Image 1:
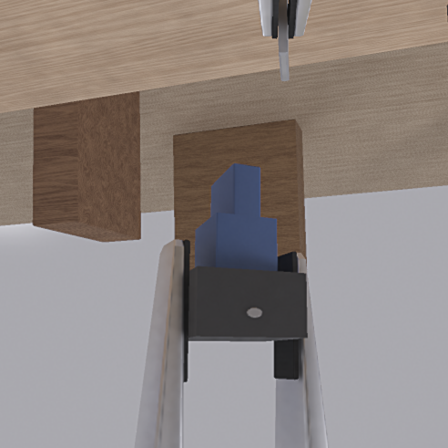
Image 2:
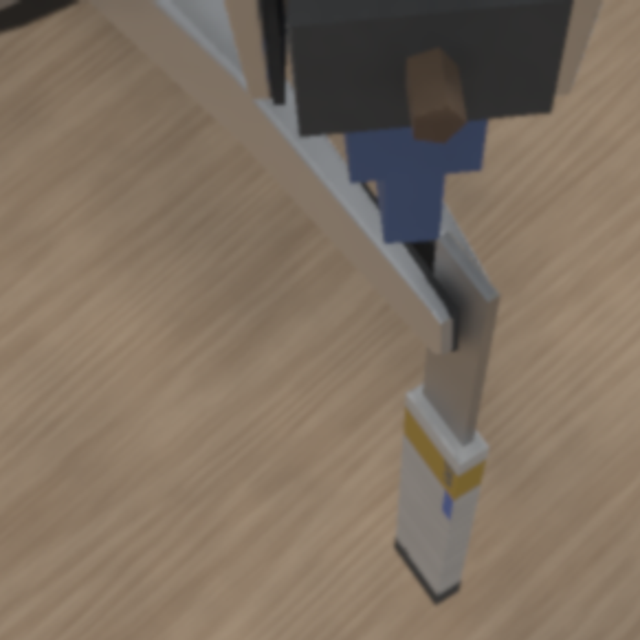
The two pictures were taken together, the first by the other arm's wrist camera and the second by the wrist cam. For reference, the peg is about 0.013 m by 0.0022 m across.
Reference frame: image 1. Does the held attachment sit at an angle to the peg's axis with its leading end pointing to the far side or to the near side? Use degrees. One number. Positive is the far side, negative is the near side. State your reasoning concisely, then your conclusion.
Leading end at (234, 176)
30 mm back along its center line: (234, 296)
If it were straight, that would be at (234, 296)
The difference has a component of 0.0 px to the near side
At about 0.54 px/mm, that's 0.0 / 0.54 = 0.0 mm
Its rear end leans asin(0.0 / 30) = 0° that way
Answer: 0

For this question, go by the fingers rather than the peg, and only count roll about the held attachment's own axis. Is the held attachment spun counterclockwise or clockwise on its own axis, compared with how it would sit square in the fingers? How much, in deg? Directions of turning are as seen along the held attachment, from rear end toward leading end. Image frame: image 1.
Counterclockwise, 6°

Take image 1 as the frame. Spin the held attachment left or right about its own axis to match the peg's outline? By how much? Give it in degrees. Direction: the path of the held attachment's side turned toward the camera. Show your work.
Across its leading end, its midline runs from (221, 174) to (247, 178)
Matched to the peg, that would run from (220, 176) to (248, 176)
So it's rolled about 27° right
Answer: Left, 27°

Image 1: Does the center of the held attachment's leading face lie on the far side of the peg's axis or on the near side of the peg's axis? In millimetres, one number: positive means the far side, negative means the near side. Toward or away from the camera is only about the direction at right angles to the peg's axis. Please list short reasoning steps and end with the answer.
Image 1: leading end at (234, 176), peg at (284, 68)
Image 2: leading end at (403, 181), peg at (469, 263)
Let g be the gap along the axis, d the offset away from image 1's camera, and s the offset to the right in image 1
s ≈ -12.8 mm
In image 1 it looks 24.5 mm out along the axis: 0.86 g + 0.5 d + 0.03 s = 24.5
In image 2 it looks 8.6 mm out along the axis: 0.57 g - 0.66 d + 0.5 s = 8.6
Solving: g = 28.1 mm, d = 1.5 mm
Answer: +1.5

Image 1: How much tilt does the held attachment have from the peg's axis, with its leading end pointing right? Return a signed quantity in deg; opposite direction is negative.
0
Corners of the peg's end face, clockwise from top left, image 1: (280, 55), (285, 55), (287, 80), (282, 81)
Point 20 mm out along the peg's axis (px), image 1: (285, 143)
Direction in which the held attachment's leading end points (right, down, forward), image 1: [0.00, -0.99, 0.16]
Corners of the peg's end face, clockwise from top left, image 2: (442, 236), (449, 232), (495, 291), (489, 295)
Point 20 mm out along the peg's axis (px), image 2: (481, 173)
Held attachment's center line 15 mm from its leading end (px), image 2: (407, 94)
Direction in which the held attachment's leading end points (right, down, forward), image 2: [0.01, 0.29, 0.96]
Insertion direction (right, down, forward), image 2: [0.01, 0.29, 0.96]
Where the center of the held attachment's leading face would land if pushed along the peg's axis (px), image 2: (397, 308)
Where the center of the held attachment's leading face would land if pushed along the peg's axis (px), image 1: (234, 72)
